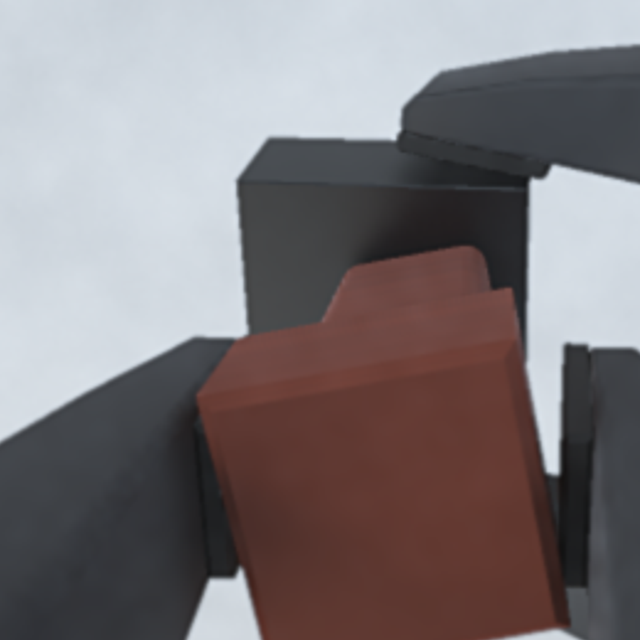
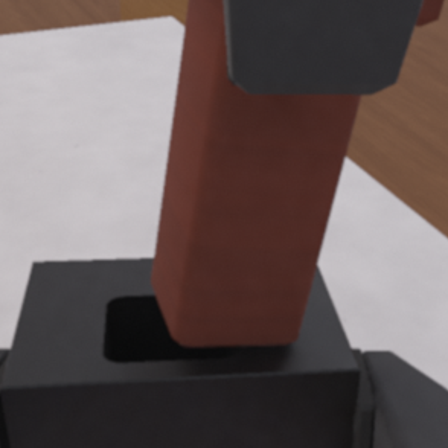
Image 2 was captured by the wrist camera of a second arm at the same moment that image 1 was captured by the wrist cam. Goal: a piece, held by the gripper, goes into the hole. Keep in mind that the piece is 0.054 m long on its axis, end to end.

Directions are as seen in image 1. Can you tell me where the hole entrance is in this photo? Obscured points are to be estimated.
(421, 368)
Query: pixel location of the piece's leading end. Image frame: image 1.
(425, 322)
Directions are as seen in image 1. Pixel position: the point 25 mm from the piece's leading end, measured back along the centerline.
(412, 392)
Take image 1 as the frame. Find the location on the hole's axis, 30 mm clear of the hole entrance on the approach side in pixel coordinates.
(390, 513)
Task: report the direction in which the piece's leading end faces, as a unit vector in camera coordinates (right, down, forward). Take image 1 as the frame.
[-0.05, -0.26, 0.96]
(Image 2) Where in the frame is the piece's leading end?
(222, 314)
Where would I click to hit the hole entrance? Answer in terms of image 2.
(170, 325)
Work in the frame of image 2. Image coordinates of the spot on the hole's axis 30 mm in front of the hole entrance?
(159, 68)
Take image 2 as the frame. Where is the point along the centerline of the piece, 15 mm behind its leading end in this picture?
(244, 199)
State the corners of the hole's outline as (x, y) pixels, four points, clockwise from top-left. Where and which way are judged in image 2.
(106, 296), (229, 291), (242, 357), (101, 364)
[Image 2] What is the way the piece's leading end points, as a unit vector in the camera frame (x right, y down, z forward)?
[-0.20, 0.81, 0.55]
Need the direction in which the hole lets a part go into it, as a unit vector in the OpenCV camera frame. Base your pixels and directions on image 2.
[-0.03, 0.84, 0.54]
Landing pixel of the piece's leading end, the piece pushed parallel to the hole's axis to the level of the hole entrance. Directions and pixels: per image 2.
(222, 325)
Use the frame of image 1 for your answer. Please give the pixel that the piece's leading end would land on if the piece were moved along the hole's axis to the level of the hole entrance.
(426, 316)
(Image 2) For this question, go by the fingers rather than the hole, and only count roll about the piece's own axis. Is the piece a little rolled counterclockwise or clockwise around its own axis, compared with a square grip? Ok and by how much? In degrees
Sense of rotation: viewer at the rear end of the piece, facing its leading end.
12° counterclockwise
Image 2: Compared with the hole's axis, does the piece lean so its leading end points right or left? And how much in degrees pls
10° left
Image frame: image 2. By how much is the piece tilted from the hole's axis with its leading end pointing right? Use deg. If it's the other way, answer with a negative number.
-10
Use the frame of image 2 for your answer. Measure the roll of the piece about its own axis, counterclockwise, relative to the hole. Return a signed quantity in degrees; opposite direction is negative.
11
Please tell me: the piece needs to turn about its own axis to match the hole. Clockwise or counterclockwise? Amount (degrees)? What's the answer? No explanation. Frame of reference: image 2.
11° clockwise
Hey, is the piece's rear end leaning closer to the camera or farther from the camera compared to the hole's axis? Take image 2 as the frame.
closer
